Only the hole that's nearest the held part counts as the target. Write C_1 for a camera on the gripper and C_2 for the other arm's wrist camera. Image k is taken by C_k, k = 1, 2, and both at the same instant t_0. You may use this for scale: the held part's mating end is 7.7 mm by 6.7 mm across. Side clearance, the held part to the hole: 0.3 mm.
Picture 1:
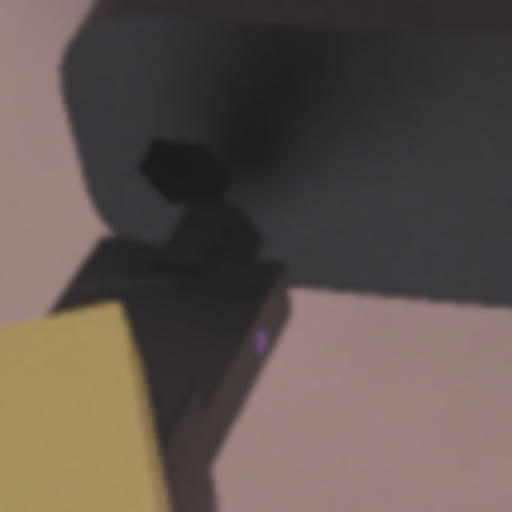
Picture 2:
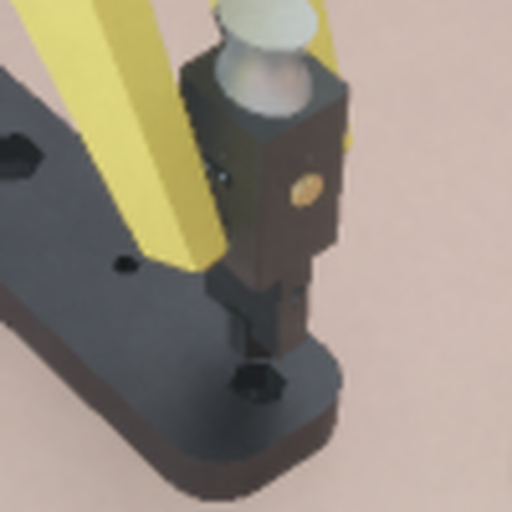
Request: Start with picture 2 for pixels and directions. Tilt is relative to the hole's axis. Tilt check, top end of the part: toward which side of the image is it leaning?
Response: Left
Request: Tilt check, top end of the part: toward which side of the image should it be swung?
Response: Right
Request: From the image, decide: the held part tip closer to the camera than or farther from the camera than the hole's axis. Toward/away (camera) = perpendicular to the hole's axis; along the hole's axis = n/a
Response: Farther
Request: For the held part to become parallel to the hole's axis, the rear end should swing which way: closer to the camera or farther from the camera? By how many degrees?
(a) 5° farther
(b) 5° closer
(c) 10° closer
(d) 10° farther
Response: a
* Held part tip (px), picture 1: (221, 231)
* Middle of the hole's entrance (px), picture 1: (185, 174)
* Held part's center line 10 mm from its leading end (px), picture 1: (173, 311)
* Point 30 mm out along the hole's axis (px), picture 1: (43, 449)
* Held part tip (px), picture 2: (254, 340)
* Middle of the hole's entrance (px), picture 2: (258, 383)
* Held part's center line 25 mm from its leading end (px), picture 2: (258, 221)
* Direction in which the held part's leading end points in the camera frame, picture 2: [0.02, 0.60, 0.80]
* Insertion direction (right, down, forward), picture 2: [-0.02, 0.66, 0.75]
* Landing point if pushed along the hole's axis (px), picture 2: (252, 358)
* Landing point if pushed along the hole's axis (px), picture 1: (235, 201)
